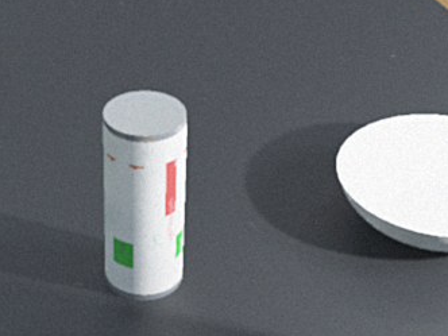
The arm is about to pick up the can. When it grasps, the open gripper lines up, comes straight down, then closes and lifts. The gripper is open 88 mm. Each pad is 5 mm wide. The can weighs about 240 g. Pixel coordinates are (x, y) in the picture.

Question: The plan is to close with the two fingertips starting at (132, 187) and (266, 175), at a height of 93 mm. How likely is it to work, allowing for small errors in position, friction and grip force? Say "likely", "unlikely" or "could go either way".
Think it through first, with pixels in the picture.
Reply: Way in: a finger hits the can at (131, 135).
Answer: unlikely
